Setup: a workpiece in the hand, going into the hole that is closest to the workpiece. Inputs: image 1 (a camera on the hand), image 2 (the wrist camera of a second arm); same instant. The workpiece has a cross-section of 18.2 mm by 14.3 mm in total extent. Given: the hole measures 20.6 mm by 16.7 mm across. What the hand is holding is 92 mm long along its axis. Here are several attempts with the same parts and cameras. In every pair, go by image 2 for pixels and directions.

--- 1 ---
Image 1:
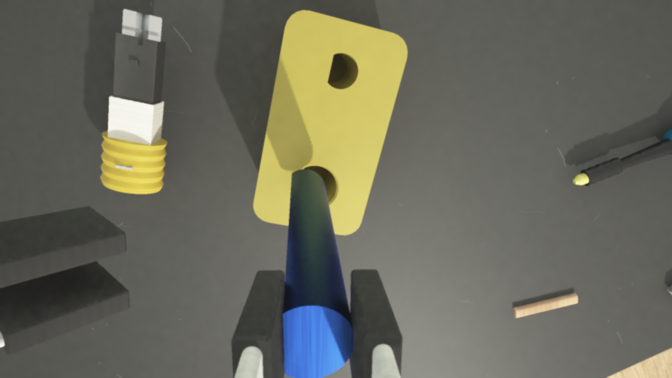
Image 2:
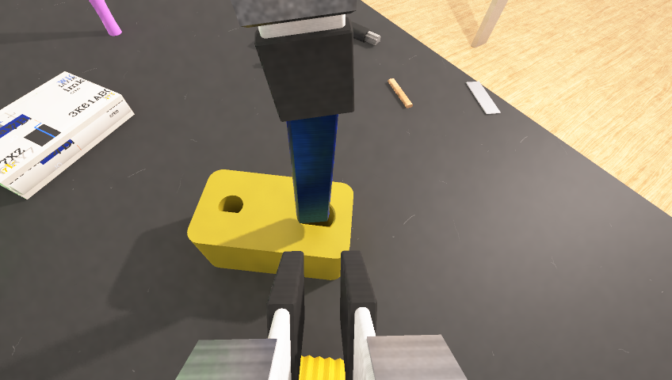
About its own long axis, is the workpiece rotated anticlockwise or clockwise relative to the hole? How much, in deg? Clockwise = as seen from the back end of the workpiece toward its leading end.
anticlockwise, 12°

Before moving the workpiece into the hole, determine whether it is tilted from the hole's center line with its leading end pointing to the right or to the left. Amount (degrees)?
0°

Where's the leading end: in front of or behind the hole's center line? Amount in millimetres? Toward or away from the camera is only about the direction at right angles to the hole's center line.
in front, 4.9 mm
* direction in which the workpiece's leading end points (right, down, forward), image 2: [-0.06, 0.54, 0.84]
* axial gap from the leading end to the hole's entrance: 10.7 mm

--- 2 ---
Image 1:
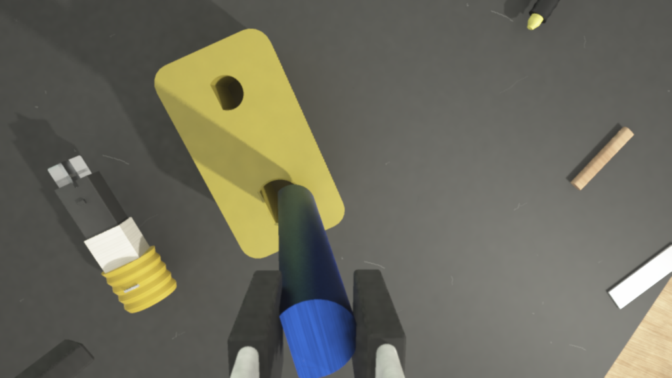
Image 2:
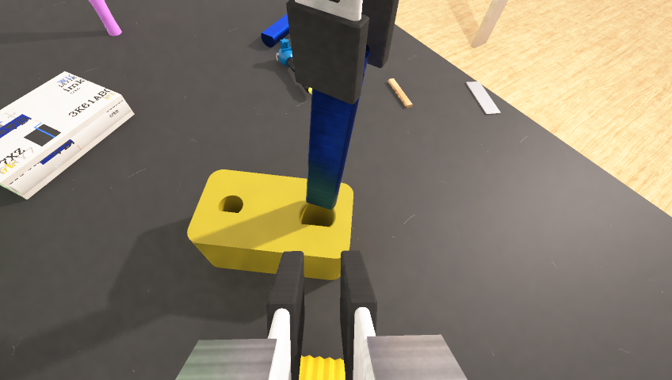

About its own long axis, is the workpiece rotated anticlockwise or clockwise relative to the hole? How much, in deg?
clockwise, 10°

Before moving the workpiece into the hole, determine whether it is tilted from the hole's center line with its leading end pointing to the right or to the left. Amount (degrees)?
left, 3°

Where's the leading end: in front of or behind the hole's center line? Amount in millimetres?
behind, 6.0 mm
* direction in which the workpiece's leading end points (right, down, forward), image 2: [-0.11, 0.57, 0.82]
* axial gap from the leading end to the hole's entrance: 8.9 mm

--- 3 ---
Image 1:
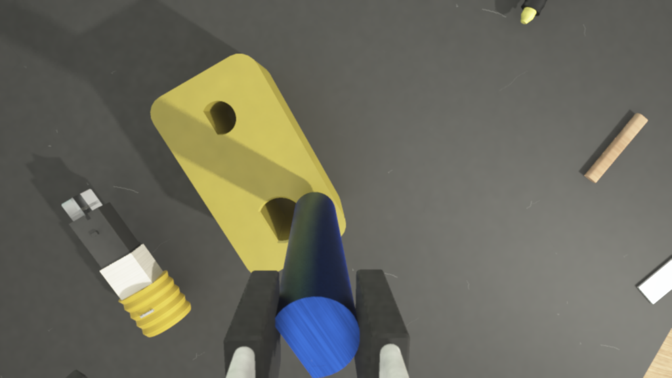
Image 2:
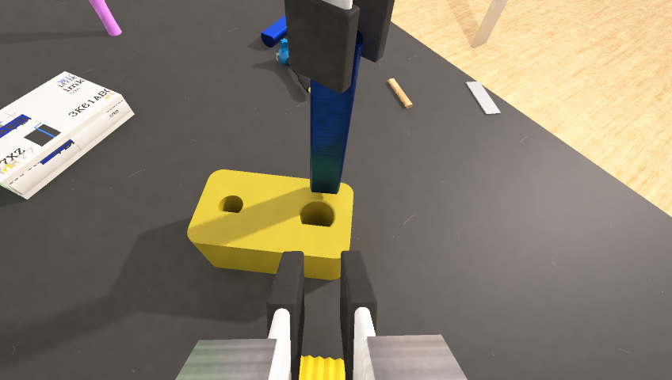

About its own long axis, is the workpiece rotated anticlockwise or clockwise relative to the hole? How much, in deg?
anticlockwise, 2°

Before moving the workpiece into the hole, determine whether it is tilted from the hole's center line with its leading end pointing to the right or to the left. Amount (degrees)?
left, 1°

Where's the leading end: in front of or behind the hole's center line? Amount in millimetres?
behind, 15.9 mm
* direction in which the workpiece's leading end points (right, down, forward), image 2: [-0.08, 0.54, 0.84]
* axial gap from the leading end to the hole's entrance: 8.0 mm
